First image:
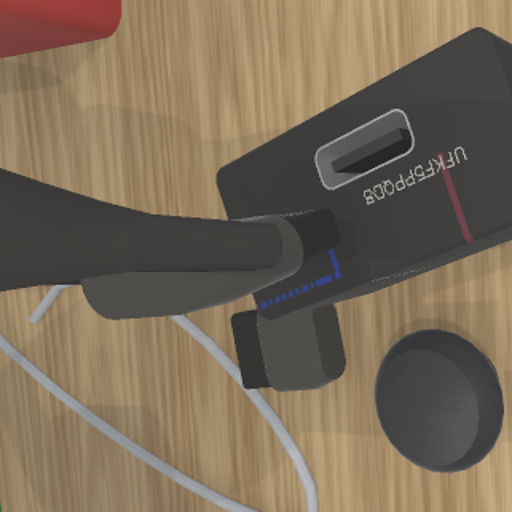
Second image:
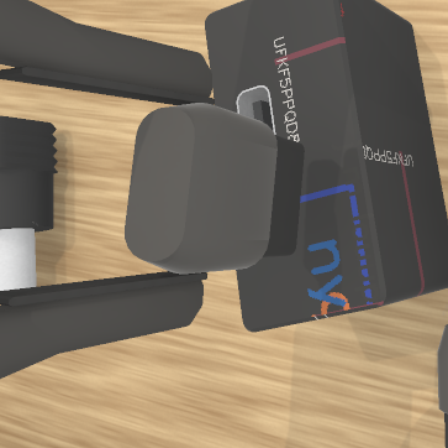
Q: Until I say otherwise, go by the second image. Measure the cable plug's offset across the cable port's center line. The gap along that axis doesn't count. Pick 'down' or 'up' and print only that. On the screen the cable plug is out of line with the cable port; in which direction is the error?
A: down

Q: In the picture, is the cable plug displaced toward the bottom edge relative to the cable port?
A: Yes

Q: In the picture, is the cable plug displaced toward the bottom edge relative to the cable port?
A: Yes

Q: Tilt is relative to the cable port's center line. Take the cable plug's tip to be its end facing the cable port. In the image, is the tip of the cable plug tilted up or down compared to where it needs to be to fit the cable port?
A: down

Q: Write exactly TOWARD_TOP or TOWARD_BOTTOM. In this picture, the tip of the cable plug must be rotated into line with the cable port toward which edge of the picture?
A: TOWARD_TOP

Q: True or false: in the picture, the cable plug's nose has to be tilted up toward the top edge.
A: True

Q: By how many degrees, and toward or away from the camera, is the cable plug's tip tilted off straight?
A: 10 degrees, away from the camera.

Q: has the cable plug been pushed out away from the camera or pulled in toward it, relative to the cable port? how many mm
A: pulled in toward the camera, 15 mm

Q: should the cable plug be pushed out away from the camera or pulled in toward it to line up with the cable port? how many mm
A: pushed out away from the camera, 15 mm

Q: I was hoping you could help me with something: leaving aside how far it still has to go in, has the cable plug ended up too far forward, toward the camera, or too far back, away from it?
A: forward

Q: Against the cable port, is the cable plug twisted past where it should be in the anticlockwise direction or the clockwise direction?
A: clockwise

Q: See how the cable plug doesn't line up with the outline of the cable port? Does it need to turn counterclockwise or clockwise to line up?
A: counterclockwise
